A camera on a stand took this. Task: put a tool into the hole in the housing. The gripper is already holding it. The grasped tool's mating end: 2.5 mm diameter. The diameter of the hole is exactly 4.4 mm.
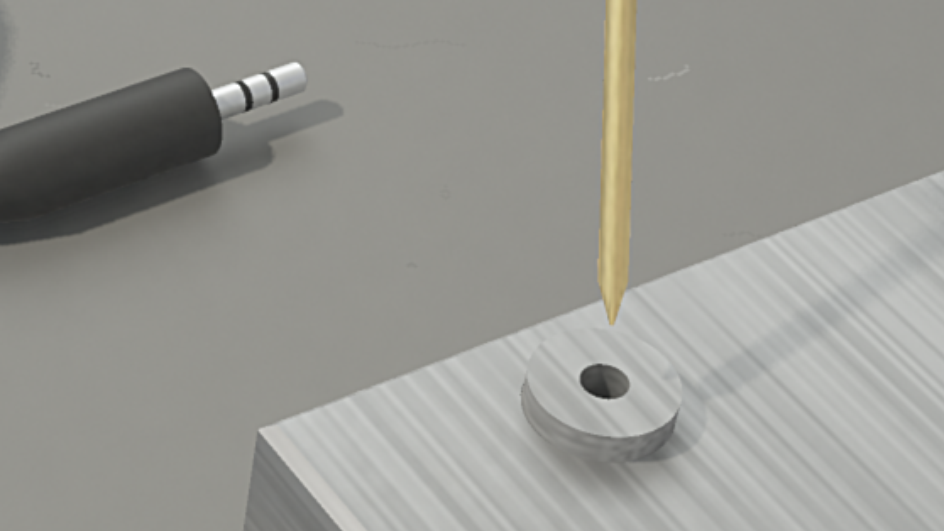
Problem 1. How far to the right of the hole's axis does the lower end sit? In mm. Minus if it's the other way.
-1
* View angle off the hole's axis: 47 degrees
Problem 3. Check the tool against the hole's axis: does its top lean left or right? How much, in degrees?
12 degrees left
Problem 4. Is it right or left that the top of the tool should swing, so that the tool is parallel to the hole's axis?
Right
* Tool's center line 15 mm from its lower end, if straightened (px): (645, 190)
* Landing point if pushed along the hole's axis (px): (598, 379)
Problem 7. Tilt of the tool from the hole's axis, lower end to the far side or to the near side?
Near side
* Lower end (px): (611, 325)
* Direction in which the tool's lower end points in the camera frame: [0.00, 0.98, 0.18]
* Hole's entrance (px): (604, 381)
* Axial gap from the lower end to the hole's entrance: 6 mm
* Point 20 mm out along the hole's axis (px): (649, 205)
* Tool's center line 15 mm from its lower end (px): (617, 148)
